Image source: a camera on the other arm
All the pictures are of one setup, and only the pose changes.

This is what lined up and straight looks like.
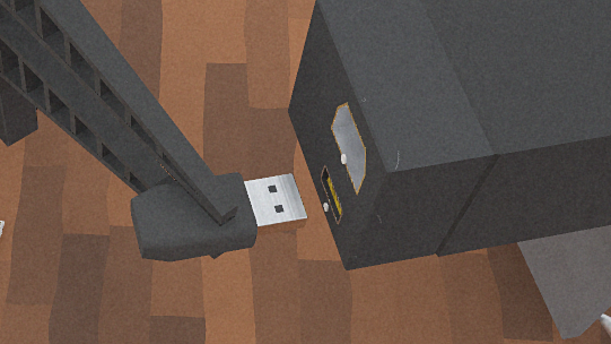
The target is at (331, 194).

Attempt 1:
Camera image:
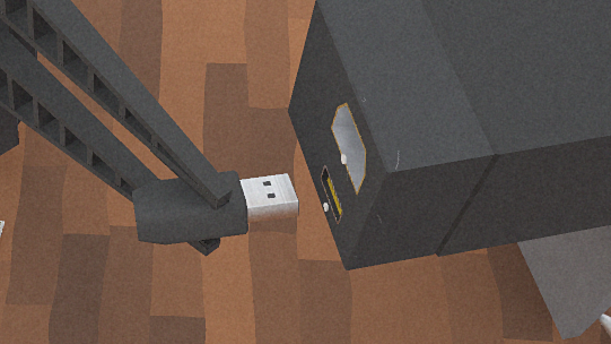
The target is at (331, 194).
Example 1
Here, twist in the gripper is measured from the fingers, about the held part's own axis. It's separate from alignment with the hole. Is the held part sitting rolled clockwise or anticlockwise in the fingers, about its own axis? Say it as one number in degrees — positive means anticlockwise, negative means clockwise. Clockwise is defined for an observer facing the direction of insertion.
21.5
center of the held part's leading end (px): (293, 194)
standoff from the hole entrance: 6.3 mm

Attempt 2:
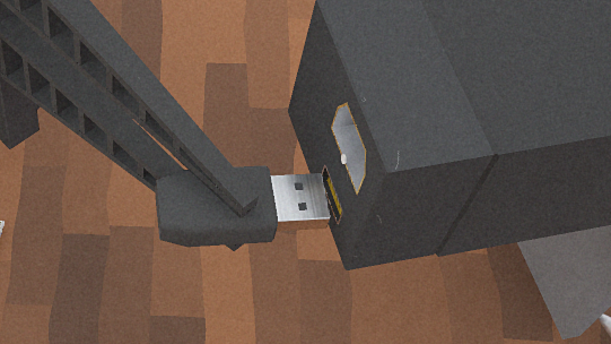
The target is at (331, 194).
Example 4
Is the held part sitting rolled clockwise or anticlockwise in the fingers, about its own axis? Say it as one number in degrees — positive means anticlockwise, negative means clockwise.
0.0
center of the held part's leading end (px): (324, 200)
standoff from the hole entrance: 2.5 mm

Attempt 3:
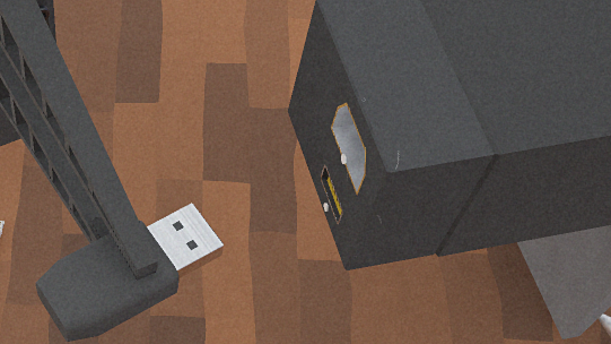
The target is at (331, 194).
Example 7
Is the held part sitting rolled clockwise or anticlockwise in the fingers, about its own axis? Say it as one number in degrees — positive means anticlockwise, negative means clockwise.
0.4
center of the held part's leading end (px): (207, 228)
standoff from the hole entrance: 31.5 mm
